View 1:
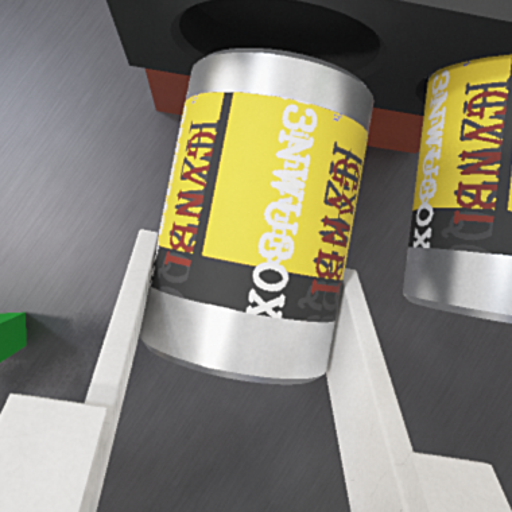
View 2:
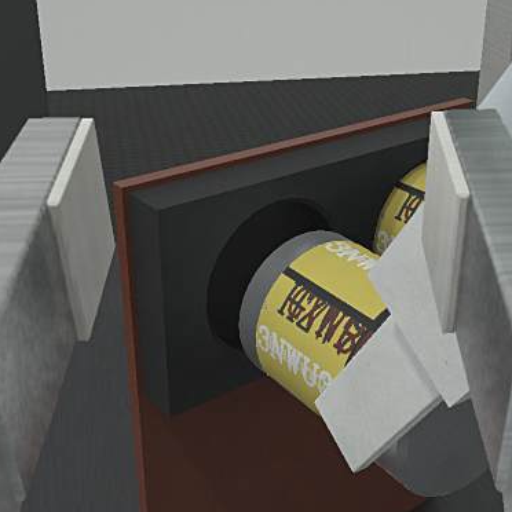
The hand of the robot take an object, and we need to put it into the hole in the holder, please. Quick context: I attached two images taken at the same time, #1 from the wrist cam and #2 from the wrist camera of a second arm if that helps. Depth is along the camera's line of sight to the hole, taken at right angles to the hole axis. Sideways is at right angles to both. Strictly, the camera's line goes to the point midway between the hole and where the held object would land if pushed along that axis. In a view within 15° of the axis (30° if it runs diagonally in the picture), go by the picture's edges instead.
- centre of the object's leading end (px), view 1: (282, 84)
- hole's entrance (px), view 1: (277, 50)
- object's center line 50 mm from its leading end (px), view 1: (250, 255)
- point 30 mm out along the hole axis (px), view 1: (262, 157)
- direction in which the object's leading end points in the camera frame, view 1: [0.19, -0.98, 0.06]
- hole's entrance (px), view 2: (279, 281)
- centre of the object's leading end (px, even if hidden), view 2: (300, 301)
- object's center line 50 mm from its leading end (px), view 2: (401, 368)
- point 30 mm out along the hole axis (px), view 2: (338, 316)
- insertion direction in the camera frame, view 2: [-0.63, -0.33, 0.70]
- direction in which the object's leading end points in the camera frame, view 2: [-0.59, -0.34, 0.73]
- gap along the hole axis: 7 mm
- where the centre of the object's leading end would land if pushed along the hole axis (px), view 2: (287, 293)
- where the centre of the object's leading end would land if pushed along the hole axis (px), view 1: (286, 59)

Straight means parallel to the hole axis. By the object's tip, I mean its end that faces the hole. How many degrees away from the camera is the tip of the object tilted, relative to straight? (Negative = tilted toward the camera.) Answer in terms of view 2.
2.0°

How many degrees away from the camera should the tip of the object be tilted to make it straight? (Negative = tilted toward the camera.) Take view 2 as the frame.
-2.0°

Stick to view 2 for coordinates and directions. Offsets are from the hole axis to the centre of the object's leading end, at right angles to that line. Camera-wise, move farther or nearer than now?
Nearer

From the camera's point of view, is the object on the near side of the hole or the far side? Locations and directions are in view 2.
The far side.

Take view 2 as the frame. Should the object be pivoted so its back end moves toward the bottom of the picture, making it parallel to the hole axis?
no

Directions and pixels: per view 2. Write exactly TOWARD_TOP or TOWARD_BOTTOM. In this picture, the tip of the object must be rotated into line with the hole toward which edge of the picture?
TOWARD_BOTTOM

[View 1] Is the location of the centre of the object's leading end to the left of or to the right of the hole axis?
right

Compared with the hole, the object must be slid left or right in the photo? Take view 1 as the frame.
Left
